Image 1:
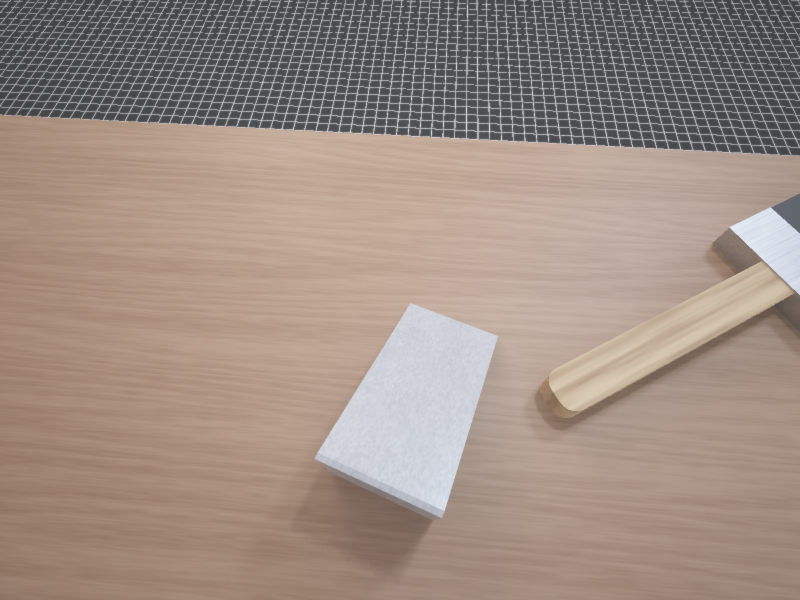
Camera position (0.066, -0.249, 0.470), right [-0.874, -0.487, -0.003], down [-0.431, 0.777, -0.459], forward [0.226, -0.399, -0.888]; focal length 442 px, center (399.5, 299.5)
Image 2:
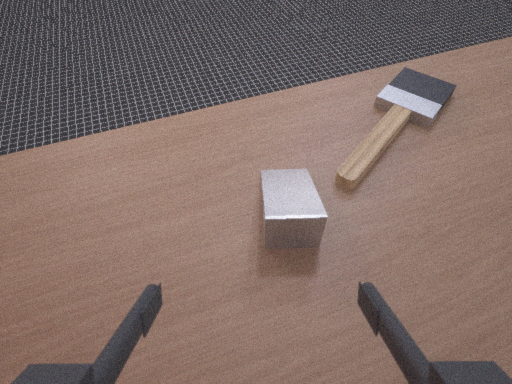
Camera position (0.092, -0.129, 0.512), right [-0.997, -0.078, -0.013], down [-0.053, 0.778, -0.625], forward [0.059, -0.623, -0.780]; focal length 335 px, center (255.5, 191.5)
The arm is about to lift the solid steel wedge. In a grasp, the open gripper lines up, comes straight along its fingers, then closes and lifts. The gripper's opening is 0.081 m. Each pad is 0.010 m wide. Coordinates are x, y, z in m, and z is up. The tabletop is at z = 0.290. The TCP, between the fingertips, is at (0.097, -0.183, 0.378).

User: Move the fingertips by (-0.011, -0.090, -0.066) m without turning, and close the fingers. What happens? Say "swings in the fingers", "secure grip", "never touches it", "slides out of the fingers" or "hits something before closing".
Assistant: secure grip
